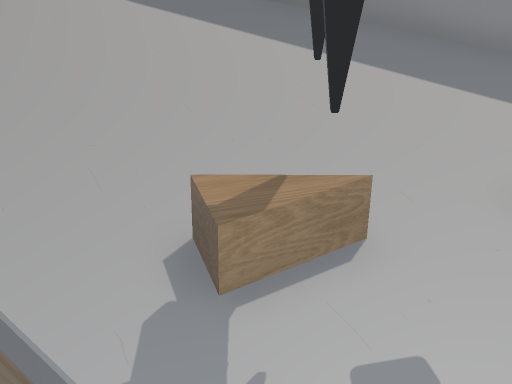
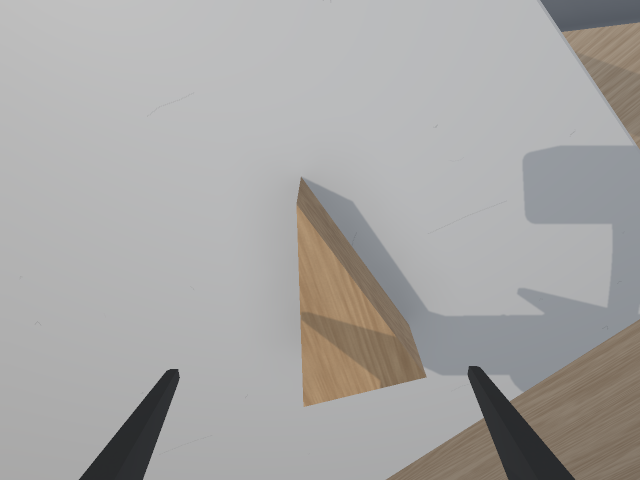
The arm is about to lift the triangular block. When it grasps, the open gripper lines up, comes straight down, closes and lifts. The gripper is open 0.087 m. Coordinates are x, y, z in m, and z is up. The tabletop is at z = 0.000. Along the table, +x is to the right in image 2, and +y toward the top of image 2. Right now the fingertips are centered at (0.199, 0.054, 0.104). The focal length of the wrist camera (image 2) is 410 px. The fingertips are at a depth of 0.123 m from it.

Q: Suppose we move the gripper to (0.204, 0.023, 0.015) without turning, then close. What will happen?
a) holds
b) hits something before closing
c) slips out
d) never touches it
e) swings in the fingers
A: a

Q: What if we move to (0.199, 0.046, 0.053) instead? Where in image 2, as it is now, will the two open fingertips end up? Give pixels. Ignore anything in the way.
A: (219, 304) and (425, 302)

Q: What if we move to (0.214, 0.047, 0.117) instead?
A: (221, 426) and (532, 423)

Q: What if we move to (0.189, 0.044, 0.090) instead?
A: (165, 368) and (420, 365)

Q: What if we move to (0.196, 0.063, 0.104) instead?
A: (163, 349) and (461, 346)

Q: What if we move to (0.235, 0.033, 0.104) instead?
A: (297, 423) and (569, 421)

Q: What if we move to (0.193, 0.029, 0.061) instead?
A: (204, 348) and (410, 346)

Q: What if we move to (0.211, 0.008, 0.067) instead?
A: (247, 397) and (451, 395)

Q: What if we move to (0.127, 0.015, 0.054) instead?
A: (65, 364) and (257, 362)
